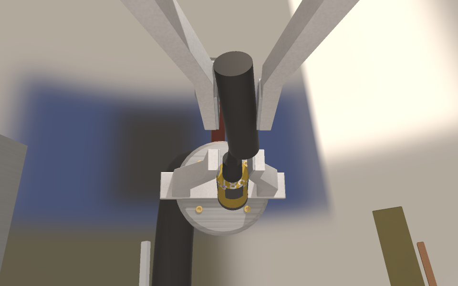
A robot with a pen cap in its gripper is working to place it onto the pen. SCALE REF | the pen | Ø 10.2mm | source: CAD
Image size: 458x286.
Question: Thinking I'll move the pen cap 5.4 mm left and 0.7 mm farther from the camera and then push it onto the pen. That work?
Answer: No. Swing the pen cap's back end 6° right and 4° closer to the camera, pivoting on its leading end. Then make that move, and slide it straight on.

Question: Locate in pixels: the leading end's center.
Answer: [244, 147]

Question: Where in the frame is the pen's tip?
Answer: [232, 147]

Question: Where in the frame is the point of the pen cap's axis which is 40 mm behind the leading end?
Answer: [235, 79]

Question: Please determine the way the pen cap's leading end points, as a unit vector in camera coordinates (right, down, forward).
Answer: [0.11, 0.64, 0.76]

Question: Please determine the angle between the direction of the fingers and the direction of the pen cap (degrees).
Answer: 7°

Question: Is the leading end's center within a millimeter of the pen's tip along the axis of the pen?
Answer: Yes

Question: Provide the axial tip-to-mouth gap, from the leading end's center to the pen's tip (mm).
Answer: 1.0 mm

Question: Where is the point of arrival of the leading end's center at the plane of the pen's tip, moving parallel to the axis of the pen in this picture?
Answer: [244, 149]

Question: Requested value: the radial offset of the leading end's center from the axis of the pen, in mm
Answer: 5.5 mm
